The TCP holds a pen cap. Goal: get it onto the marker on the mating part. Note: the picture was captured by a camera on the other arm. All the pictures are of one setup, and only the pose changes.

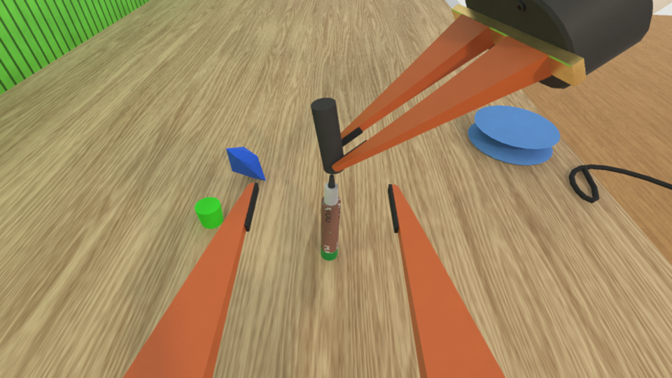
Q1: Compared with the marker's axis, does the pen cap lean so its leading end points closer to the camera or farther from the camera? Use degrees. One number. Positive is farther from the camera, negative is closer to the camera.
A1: -1
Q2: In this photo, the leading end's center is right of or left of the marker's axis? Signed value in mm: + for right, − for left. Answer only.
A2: +2
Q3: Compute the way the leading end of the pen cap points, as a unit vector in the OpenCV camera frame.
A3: [0.14, 0.73, 0.66]

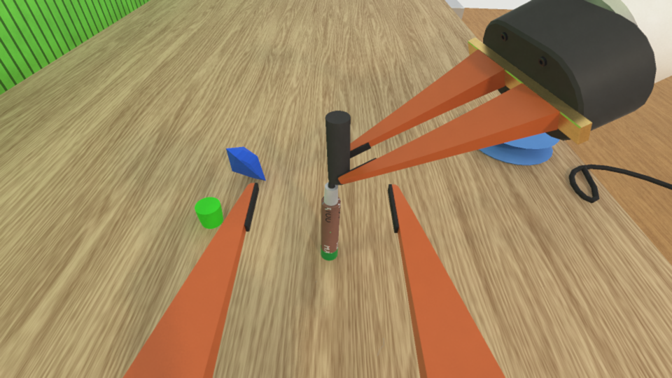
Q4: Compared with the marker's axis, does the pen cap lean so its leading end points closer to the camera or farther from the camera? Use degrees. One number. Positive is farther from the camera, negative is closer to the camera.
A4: 0
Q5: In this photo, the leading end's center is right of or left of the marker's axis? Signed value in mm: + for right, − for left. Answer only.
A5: +5
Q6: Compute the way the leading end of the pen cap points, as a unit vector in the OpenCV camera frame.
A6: [0.03, 0.73, 0.68]

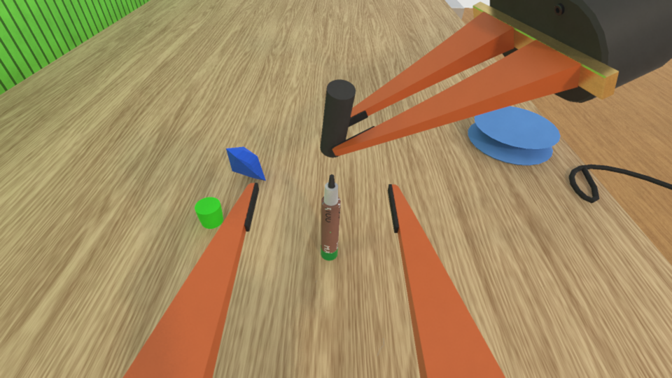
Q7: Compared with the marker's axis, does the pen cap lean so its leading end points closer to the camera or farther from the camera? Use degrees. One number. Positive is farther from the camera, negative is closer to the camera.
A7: +15
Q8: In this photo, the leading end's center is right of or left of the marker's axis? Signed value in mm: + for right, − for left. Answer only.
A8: -1
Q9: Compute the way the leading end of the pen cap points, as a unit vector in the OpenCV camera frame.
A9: [-0.10, 0.52, 0.84]

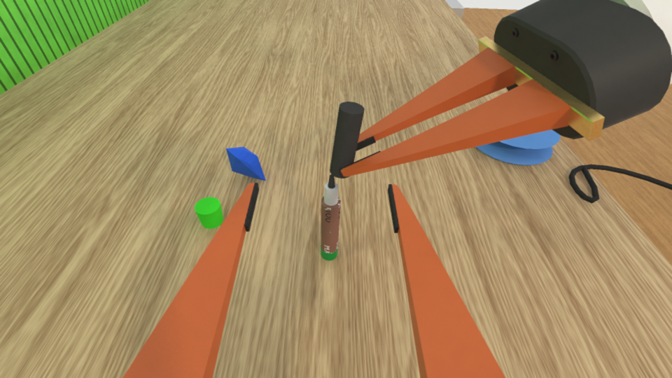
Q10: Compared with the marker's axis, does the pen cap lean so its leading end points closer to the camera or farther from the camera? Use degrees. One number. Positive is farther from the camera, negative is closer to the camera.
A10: -2
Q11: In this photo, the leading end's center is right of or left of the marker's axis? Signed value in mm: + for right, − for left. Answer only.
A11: +6
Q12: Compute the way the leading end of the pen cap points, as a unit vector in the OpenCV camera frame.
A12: [-0.12, 0.74, 0.66]

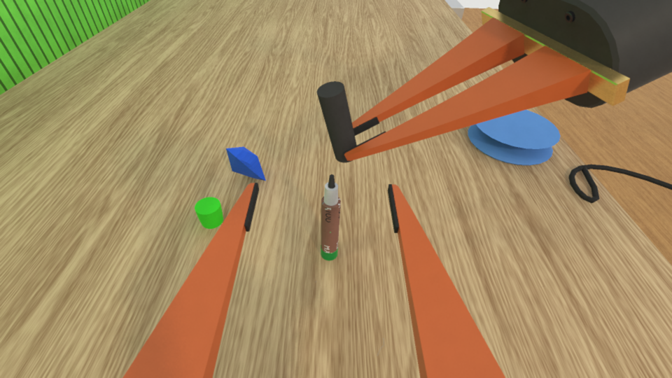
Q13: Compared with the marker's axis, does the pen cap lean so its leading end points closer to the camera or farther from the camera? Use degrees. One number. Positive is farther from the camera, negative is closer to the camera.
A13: +6
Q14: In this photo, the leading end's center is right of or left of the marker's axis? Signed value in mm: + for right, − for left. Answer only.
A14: +9
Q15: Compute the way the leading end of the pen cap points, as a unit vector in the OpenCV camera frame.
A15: [0.21, 0.65, 0.73]

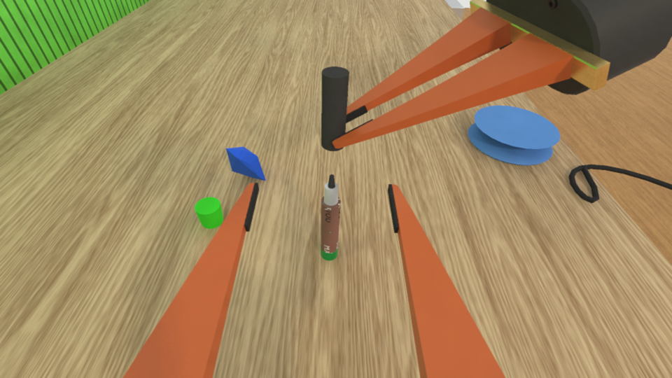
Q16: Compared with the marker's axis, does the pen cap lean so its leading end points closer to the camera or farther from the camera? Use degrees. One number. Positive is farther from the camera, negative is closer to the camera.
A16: 0
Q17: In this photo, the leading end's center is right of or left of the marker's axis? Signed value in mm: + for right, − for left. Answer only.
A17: 0
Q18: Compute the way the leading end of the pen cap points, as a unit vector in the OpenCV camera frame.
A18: [-0.03, 0.73, 0.68]
